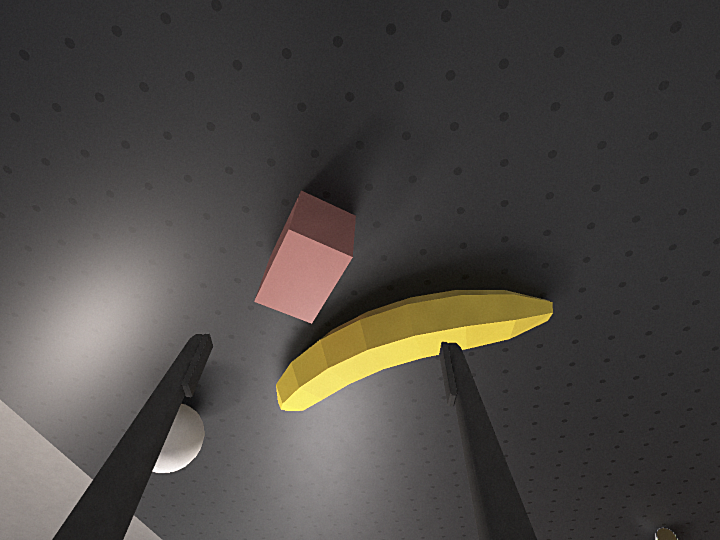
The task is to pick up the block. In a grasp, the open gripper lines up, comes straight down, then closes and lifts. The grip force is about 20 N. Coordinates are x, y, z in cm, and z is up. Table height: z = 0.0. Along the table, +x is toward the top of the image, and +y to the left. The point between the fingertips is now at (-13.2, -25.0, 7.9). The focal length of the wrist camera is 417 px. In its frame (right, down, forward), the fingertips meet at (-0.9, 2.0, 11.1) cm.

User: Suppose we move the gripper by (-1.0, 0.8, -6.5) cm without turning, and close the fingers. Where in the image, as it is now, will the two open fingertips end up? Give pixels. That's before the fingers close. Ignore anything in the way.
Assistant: (248, 240) and (397, 244)

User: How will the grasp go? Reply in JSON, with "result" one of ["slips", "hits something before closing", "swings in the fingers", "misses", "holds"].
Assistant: {"result": "holds"}
